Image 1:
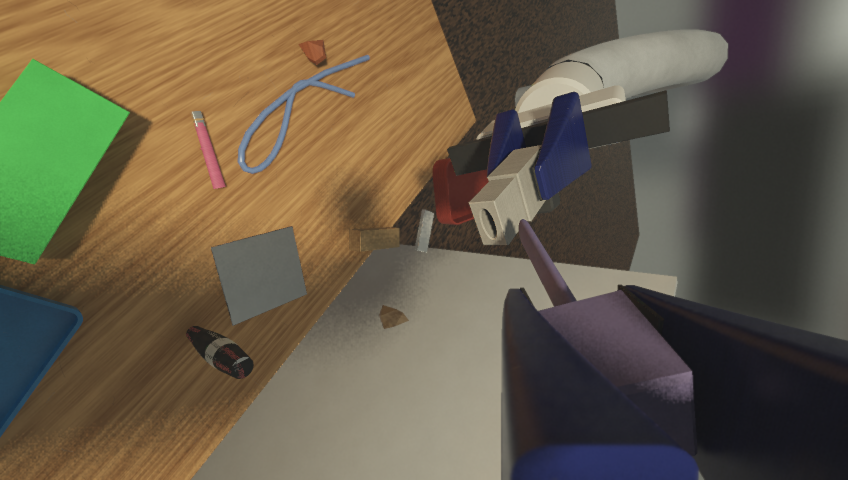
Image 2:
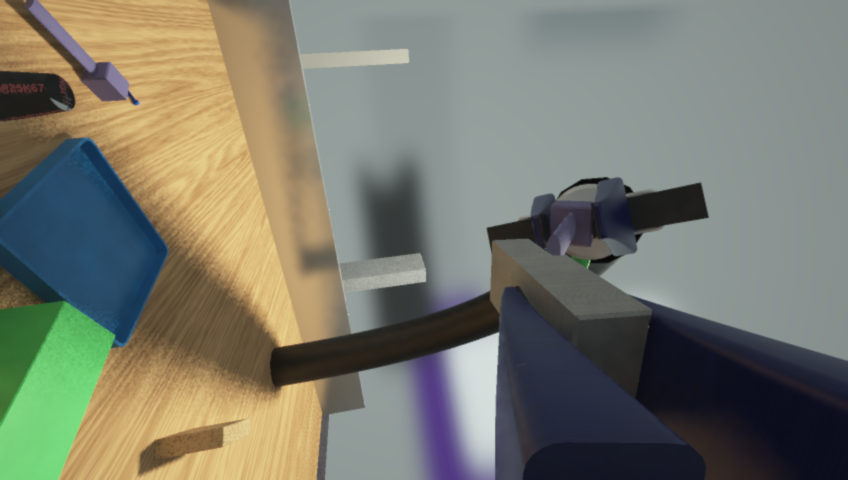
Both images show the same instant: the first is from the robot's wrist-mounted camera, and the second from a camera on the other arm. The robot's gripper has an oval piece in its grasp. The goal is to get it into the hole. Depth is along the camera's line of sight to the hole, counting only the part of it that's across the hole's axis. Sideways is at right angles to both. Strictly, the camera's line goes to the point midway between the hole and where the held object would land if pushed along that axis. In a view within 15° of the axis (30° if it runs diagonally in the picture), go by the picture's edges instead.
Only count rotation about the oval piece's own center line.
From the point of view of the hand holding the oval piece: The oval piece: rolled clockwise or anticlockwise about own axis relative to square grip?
Anticlockwise

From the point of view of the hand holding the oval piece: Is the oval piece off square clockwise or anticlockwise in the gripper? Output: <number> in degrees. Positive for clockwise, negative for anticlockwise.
-16

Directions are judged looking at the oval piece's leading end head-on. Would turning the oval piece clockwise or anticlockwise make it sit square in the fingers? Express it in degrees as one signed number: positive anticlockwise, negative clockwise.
+16
